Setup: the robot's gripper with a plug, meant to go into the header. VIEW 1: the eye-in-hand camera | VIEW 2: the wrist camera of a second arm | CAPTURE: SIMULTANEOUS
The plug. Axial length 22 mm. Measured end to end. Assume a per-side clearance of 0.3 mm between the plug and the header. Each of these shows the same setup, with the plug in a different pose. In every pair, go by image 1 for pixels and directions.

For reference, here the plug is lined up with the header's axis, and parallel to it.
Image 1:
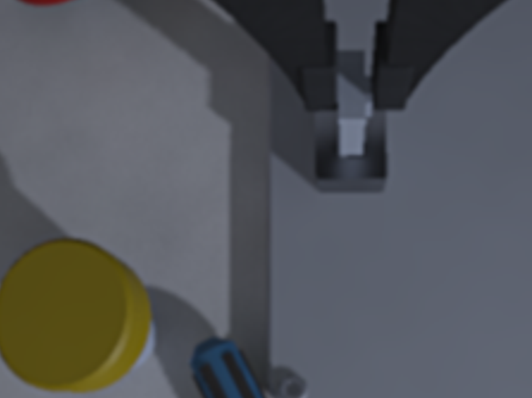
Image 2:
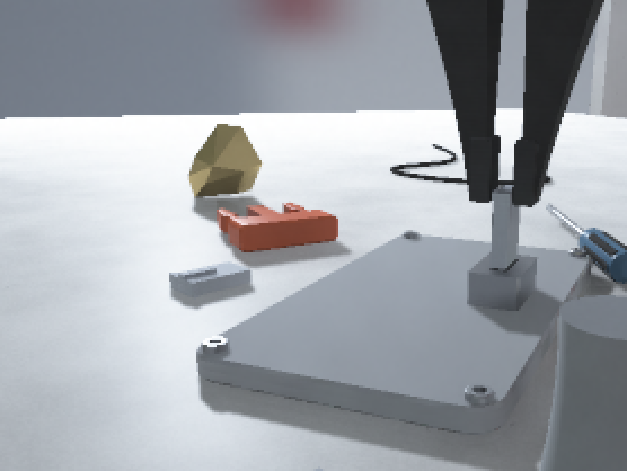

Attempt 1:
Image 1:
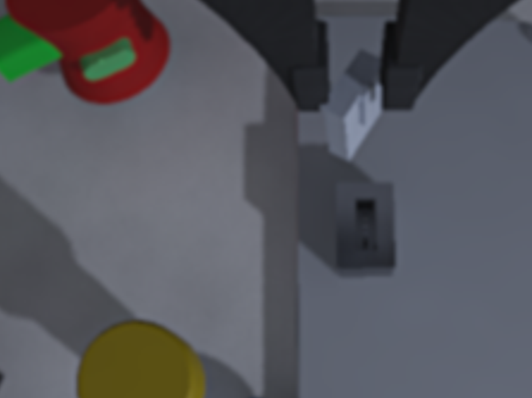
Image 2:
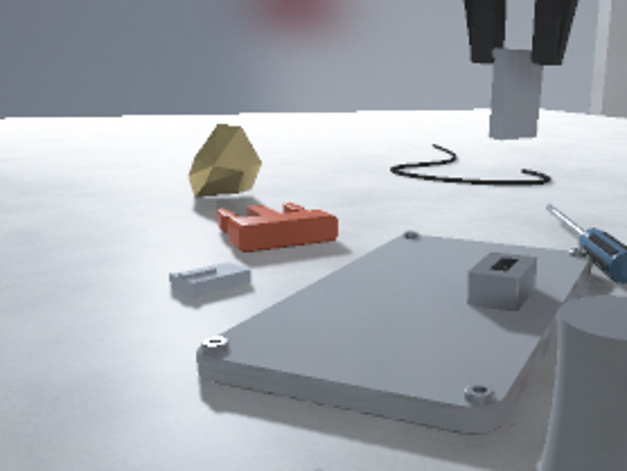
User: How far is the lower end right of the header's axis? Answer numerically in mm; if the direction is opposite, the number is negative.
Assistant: -3.8

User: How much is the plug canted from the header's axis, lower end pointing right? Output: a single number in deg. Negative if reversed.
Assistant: 2

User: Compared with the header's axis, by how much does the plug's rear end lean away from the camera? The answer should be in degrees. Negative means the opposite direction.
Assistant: 1

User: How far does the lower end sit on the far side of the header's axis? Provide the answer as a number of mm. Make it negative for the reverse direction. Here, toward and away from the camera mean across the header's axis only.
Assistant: 9.2
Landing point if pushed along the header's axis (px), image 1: [353, 189]

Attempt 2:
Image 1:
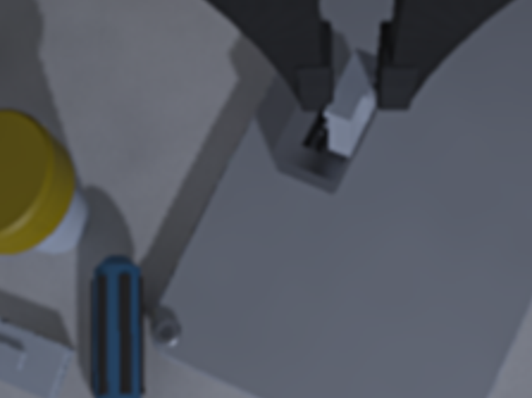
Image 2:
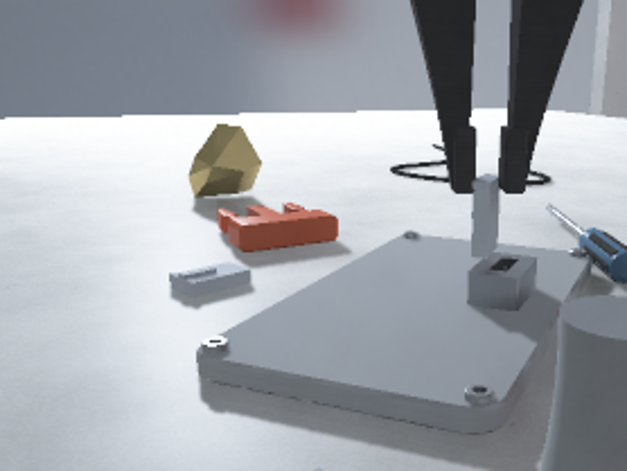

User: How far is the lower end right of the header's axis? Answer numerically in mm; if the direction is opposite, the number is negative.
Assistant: 5.5

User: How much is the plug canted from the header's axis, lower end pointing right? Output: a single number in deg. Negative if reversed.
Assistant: 0

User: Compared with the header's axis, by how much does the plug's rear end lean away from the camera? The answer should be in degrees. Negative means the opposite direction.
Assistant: 0

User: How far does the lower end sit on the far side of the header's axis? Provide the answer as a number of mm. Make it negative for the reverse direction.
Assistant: -2.3
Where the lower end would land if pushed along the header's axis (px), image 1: [351, 132]

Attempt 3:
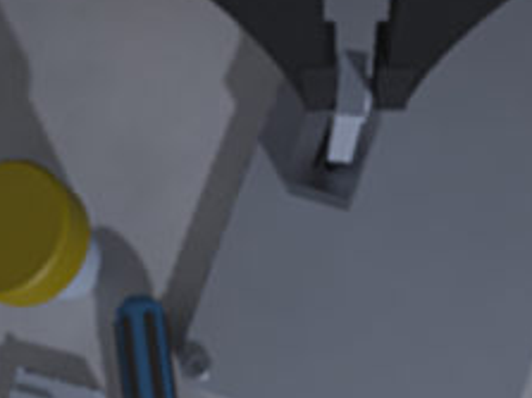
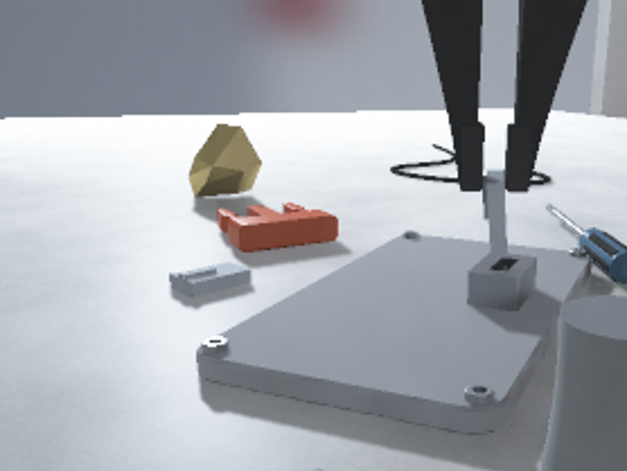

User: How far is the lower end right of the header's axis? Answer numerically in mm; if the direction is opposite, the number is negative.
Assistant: 1.6

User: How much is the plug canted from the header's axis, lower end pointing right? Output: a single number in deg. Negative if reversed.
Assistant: -6

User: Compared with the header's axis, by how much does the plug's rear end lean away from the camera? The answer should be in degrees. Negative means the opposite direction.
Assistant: 5

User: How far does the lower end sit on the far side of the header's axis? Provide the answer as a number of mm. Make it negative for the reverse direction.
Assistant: 0.1
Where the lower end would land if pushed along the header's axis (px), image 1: [341, 141]

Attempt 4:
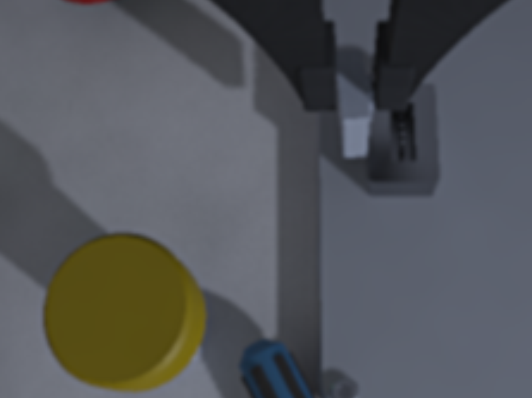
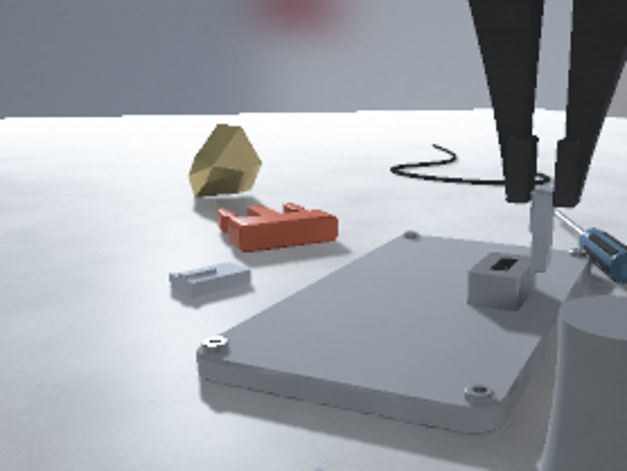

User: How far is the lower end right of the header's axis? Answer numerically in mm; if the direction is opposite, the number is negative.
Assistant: -10.6

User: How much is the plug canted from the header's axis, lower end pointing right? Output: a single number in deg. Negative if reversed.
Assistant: 0

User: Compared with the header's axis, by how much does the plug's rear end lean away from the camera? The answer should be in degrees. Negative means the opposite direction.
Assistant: 0

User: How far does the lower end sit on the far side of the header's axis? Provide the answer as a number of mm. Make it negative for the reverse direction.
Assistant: -1.2
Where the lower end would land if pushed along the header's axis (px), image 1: [351, 130]

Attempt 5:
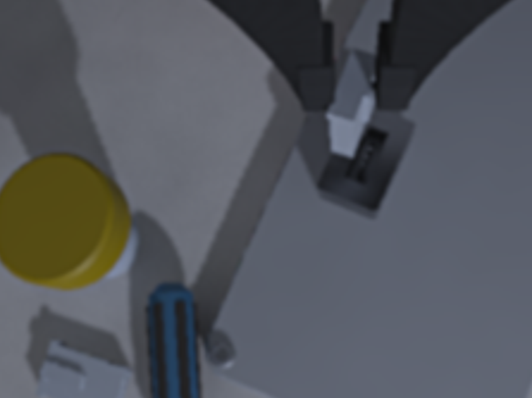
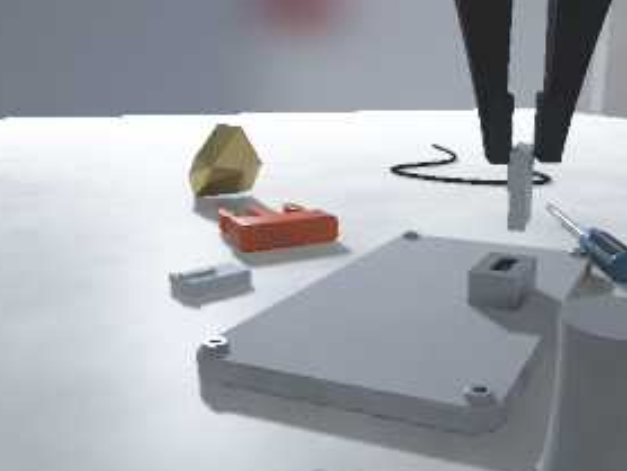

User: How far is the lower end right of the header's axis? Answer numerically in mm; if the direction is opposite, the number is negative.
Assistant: -3.3

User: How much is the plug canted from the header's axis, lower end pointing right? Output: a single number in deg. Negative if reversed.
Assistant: -1

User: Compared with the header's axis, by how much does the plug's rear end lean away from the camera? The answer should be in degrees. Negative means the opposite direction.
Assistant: 4

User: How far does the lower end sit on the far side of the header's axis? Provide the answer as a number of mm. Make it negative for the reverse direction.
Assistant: 2.4
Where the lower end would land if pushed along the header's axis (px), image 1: [352, 144]
